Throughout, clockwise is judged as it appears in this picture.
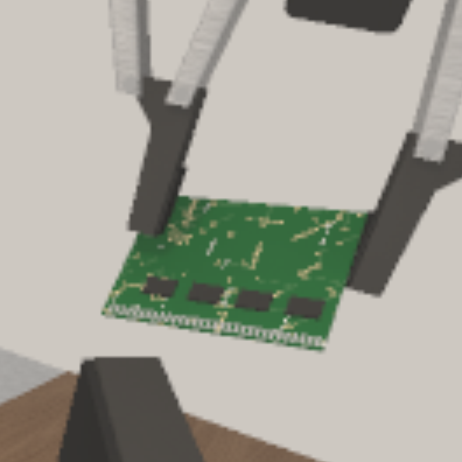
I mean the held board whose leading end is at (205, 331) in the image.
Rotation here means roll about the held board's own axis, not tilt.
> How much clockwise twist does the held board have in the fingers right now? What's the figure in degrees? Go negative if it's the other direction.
-13
